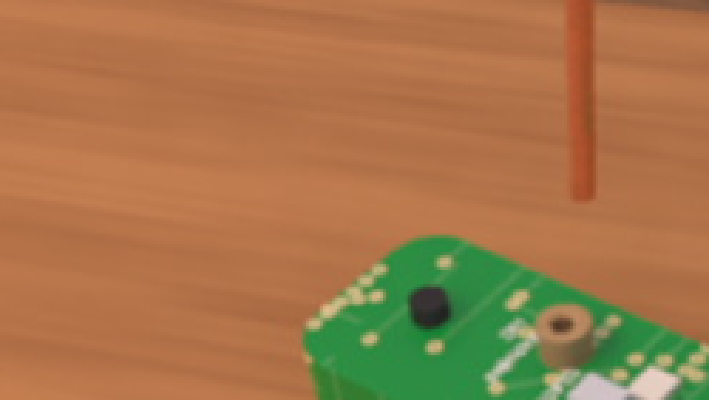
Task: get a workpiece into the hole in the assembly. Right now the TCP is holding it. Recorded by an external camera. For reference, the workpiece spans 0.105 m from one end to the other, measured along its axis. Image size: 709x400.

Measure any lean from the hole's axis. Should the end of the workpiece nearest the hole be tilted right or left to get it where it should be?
right
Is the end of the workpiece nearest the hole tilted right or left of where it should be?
left
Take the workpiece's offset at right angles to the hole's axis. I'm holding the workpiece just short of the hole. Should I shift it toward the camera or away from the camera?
I should shift it away from the camera.
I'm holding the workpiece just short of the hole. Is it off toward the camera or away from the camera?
It's off toward the camera.
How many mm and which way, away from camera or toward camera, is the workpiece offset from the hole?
3.9 mm toward the camera.
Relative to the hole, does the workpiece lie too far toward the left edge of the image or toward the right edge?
It lies too far toward the right edge.
